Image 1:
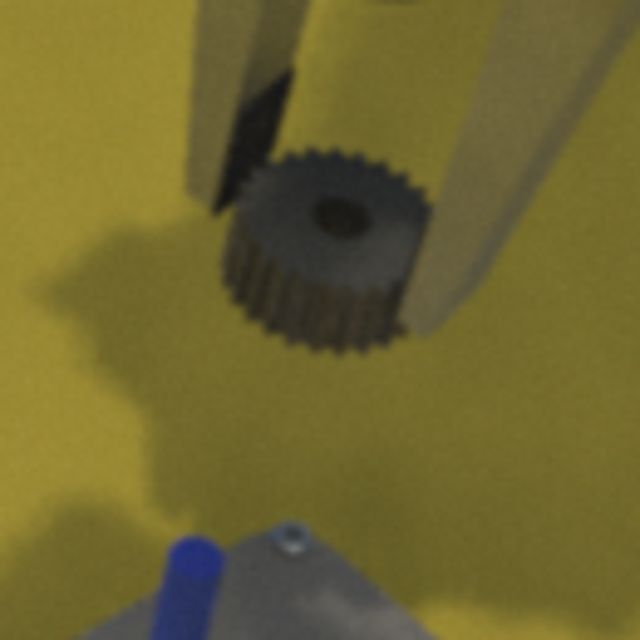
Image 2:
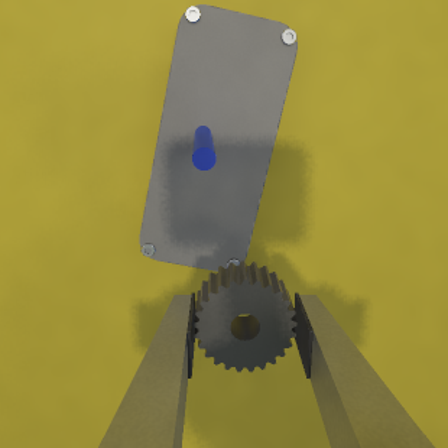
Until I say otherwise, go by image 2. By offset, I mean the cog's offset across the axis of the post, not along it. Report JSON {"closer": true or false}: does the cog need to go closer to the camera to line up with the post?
{"closer": true}
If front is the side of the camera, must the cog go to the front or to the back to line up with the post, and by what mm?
To the front, 43.8 mm.
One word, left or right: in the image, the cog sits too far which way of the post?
right
